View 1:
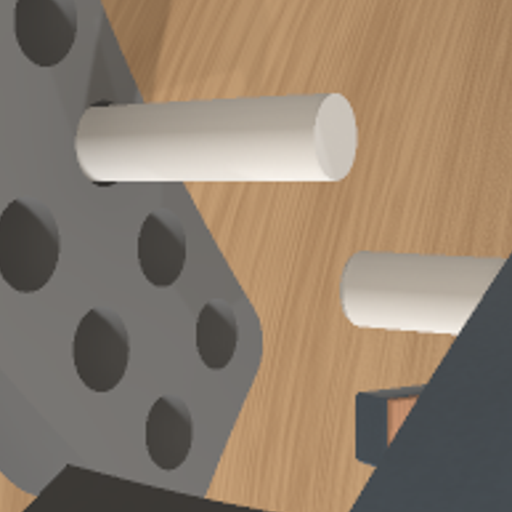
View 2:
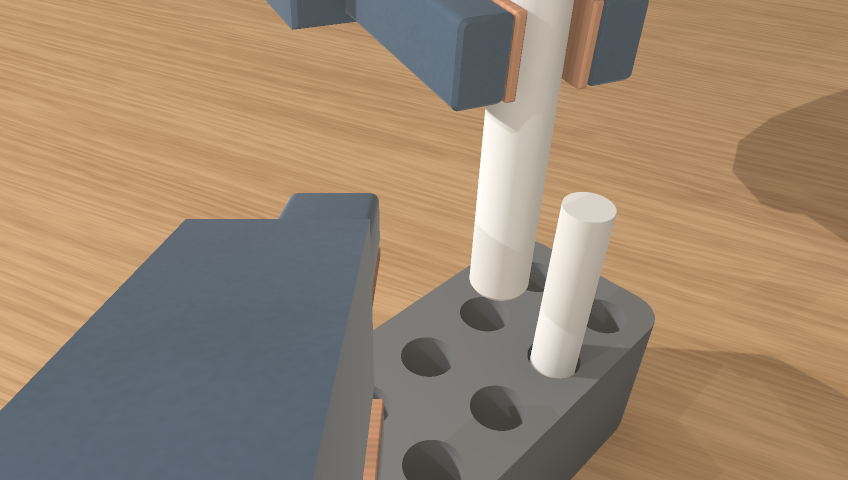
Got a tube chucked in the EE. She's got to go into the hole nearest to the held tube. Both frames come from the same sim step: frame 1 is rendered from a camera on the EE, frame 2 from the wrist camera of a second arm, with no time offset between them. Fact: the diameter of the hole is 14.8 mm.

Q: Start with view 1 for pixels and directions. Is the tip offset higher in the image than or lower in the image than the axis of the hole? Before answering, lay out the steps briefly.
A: Tip at (355, 288), hole at (162, 247)
Gap along the axis ≈ 44.0 mm
Pushed straight in, it lands at (170, 276)
Its miss has a component of 28.1 px toward the bottom of the picture
Scale that way ≈ 5.31 px/mm
Offset = 28.1 / 5.31 = 5.3 mm
Answer: lower
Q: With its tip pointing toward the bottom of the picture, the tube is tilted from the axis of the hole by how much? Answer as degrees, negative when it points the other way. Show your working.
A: Tip at (355, 288)
20 mm back along its center line: (461, 295)
If it were straight, that would be at (461, 292)
The difference has a component of 2.6 px toward the bottom of the picture
At about 6.16 px/mm, that's 2.6 / 6.16 = 0.4 mm
Its back end leans asin(0.4 / 20) = 1° that way, so its tip points toward the top of the picture
Answer: -1
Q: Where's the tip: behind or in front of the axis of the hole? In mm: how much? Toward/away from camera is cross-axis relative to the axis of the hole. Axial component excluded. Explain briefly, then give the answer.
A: View 1: tip at (355, 288), hole at (162, 247)
View 2: tip at (498, 282), hole at (498, 407)
Let g be the gap along the axis, d the offset away from view 1's camera, and s the offset downward in view 1
s ≈ 5.3 mm
In view 1 it looks 34.0 mm out along the axis: 0.73 g + 0.68 d - 0.01 s = 34.0
In view 2 it looks 26.0 mm out along the axis: 0.65 g - 0.74 d - 0.16 s = 26.0
Solving: g = 44.2 mm, d = 2.6 mm
Answer: behind, 2.6 mm
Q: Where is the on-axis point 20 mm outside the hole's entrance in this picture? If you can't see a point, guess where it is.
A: (239, 251)
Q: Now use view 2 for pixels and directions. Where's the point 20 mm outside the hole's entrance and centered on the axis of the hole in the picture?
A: (508, 353)
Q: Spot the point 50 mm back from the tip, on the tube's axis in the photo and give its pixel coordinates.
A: (525, 67)
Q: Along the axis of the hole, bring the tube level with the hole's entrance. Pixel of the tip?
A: (478, 414)
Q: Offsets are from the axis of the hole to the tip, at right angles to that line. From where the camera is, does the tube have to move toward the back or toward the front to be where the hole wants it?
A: back
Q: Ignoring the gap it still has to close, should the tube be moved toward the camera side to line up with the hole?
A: No
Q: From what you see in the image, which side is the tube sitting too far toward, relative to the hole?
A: The left
